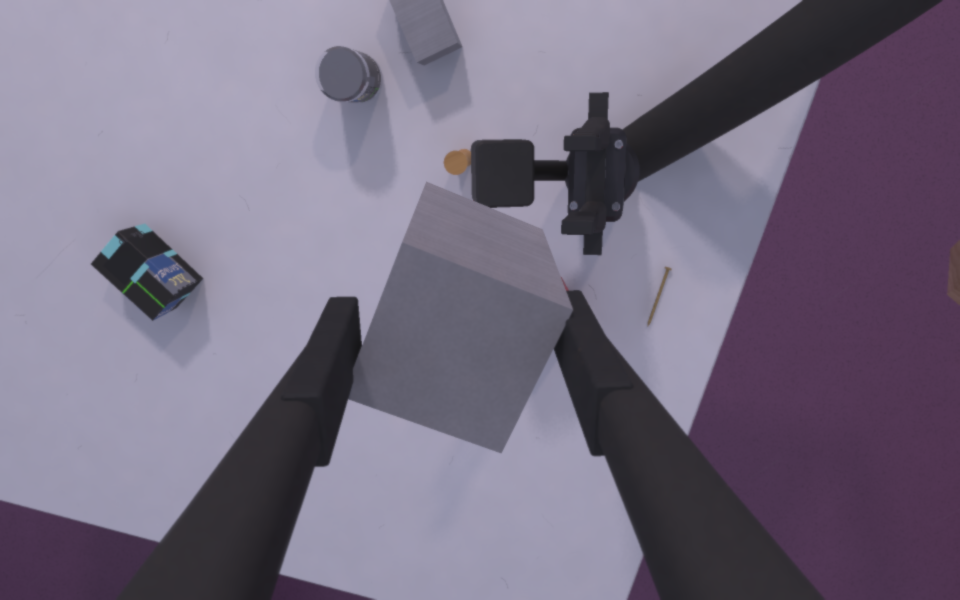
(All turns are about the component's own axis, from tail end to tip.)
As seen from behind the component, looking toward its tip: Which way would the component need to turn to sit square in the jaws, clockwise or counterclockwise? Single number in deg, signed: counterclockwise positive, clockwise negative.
+23
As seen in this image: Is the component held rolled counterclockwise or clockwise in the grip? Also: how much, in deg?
23° clockwise
